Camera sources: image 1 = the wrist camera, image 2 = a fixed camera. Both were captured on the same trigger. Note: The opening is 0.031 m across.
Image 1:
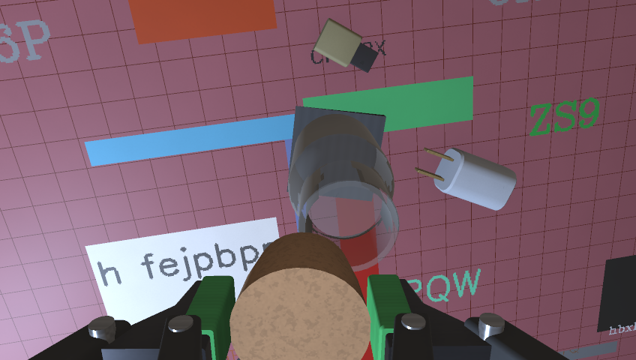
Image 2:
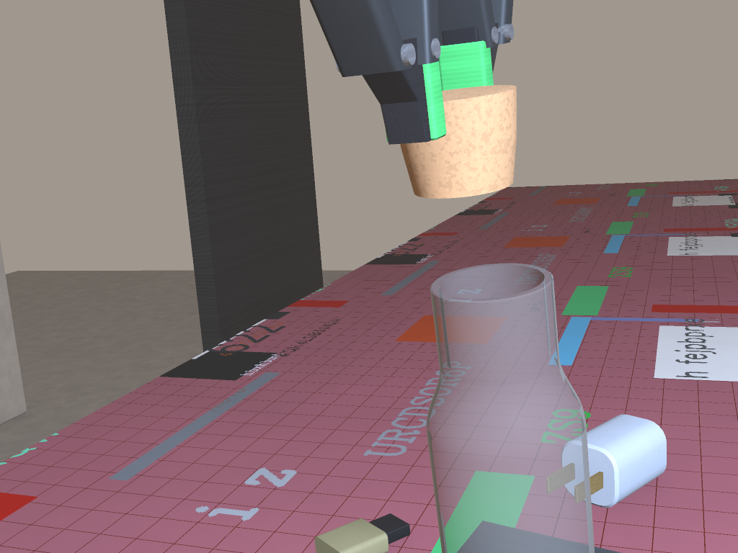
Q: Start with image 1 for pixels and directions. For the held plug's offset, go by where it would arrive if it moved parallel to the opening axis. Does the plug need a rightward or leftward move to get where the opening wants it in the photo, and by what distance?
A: Rightward, 15.3 mm
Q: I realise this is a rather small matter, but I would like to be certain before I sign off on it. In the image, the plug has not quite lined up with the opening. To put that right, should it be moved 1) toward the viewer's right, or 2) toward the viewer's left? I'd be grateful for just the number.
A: 1
